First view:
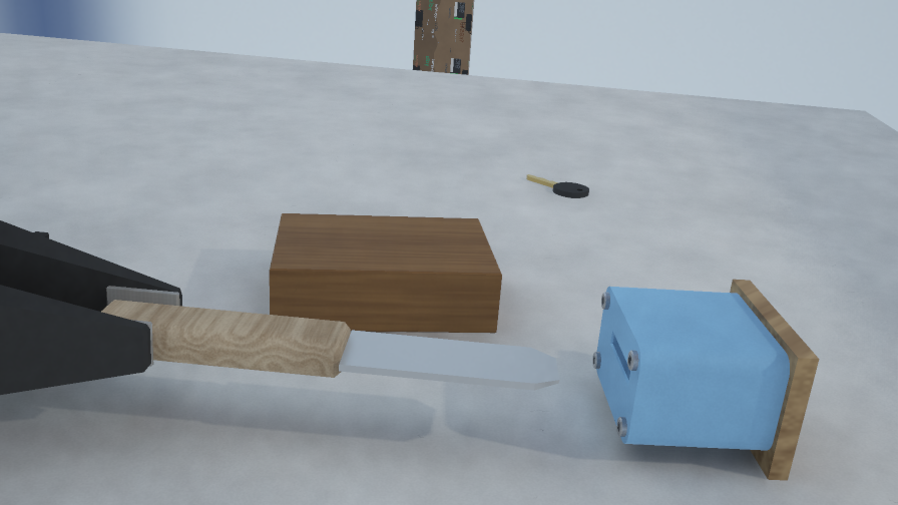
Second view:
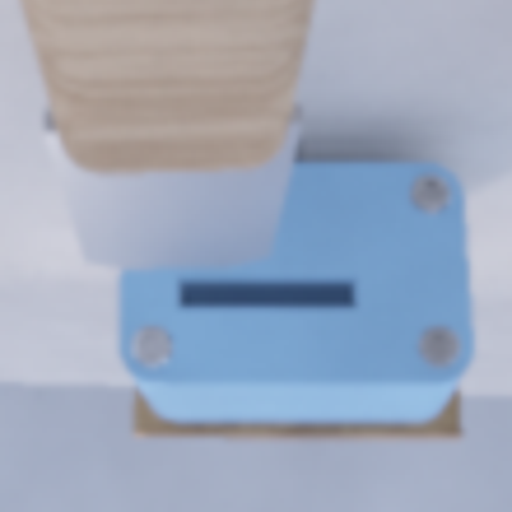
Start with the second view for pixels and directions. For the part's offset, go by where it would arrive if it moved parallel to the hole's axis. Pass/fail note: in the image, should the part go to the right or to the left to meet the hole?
To the right

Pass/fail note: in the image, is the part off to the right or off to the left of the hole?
Off to the left

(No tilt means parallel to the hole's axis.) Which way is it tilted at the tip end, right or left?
left

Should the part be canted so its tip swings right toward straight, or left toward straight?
Right

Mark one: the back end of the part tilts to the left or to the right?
right

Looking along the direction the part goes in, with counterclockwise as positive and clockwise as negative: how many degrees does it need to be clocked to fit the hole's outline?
-2.3°

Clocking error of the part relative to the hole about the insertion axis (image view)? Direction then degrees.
CCW 2.3 deg

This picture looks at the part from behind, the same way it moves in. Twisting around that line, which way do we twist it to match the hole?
Clockwise.
